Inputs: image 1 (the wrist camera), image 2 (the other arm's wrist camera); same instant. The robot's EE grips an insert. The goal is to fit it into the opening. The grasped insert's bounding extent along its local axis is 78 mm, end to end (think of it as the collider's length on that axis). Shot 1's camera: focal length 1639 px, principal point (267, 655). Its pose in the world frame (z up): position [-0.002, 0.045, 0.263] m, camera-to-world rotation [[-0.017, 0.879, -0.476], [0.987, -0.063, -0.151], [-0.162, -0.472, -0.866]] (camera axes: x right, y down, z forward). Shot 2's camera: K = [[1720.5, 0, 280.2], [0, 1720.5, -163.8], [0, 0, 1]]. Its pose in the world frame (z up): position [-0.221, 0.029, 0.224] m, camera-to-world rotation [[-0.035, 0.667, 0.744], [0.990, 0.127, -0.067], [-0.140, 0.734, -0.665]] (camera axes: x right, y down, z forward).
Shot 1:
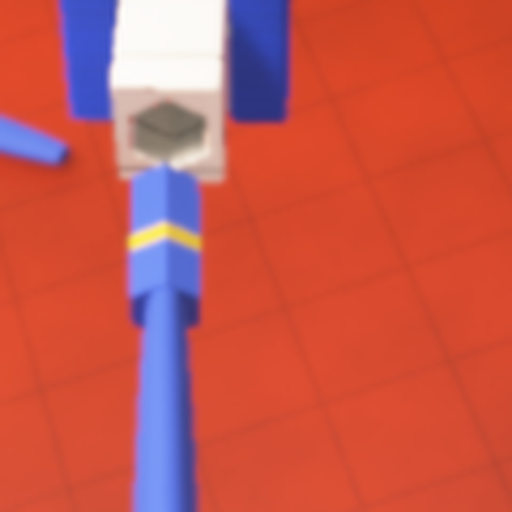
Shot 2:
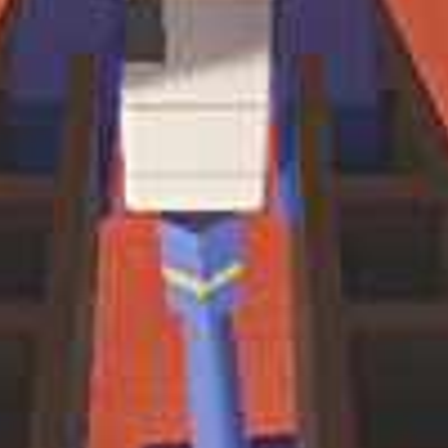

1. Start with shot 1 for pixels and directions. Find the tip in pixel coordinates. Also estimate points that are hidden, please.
(165, 190)

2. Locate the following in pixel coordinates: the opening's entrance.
(169, 135)

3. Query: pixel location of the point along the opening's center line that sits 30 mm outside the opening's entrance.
(148, 391)

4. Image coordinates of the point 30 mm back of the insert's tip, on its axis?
(166, 469)

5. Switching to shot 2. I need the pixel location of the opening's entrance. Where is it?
(195, 143)

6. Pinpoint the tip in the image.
(196, 197)

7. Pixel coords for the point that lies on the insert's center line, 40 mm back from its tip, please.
(218, 422)

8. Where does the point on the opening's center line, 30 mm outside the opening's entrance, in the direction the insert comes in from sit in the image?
(193, 346)

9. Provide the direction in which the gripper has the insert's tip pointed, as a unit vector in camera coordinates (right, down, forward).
[-0.01, -0.67, -0.74]

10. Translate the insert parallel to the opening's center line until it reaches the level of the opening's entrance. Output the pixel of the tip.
(197, 143)

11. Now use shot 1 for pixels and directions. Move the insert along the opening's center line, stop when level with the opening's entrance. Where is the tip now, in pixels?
(170, 134)

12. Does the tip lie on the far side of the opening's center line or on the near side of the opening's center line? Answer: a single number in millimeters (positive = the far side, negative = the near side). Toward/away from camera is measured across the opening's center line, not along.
0.0

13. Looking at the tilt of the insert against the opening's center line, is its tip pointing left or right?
Left

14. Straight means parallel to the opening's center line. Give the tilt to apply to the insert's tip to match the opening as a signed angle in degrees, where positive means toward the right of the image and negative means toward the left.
+3°

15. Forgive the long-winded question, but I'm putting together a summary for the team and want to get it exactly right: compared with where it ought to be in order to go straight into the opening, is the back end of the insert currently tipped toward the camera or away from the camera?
Away

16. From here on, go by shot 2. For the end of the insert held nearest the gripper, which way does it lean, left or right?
right

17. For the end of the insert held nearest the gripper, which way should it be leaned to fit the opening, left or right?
left

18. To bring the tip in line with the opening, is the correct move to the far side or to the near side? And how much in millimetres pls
0.0 mm
